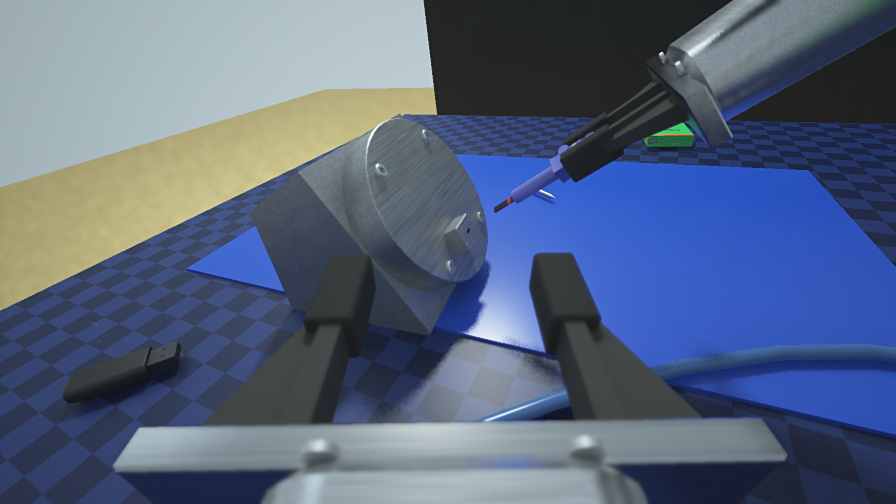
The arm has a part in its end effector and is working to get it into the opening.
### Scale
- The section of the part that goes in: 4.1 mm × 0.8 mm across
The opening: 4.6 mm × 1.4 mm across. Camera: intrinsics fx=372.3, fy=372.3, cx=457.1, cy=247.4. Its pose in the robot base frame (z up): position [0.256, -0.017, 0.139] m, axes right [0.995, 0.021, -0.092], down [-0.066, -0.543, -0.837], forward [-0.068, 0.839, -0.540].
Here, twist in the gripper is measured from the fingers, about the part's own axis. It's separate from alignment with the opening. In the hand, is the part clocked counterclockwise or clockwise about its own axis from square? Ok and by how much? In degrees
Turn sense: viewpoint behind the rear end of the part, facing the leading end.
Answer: Hard to tell from this view: probably between 0° and 59° counterclockwise. A closer look or another angle would help.
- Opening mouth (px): (468, 230)
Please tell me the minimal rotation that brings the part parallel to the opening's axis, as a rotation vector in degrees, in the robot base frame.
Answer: [3, 5, -3]
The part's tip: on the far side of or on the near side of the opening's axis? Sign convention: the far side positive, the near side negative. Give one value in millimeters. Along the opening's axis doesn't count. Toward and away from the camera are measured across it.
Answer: -1.5
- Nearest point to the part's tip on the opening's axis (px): (498, 216)
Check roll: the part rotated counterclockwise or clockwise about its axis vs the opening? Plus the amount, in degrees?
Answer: Can't tell exactly from this view: probably between 19° clockwise and 39° counterclockwise. I'd look again from closer, or from another side.
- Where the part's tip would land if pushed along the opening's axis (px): (464, 224)
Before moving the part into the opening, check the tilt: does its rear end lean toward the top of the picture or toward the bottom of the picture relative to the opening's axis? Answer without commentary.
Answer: Up
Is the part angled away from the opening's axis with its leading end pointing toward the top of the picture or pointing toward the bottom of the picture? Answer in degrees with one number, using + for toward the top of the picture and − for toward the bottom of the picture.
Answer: -6
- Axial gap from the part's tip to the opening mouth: 20.0 mm
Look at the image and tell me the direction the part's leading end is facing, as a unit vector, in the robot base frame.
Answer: [-0.79, 0.19, -0.58]
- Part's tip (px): (494, 210)
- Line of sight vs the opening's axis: 59°
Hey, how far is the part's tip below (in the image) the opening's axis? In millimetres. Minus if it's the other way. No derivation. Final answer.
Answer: -3.9
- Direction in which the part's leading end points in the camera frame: [-0.73, 0.44, 0.53]
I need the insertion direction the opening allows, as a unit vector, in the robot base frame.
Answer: [-0.82, 0.26, -0.51]
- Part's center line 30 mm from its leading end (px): (544, 178)
